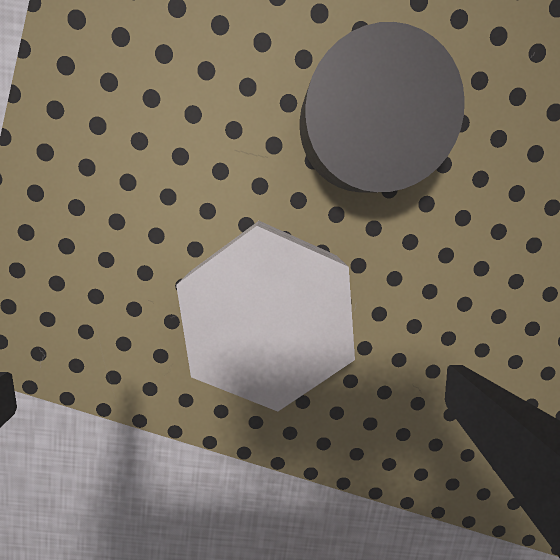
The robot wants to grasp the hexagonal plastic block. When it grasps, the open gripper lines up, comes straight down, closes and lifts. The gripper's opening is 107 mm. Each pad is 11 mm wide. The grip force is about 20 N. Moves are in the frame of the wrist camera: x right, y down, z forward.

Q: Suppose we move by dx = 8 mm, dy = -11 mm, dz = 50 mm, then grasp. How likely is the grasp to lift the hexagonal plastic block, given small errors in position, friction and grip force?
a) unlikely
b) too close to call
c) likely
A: b

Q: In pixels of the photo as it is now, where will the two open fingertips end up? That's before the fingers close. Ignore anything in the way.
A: (124, 323) and (413, 319)

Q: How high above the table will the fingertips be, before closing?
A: 28 mm
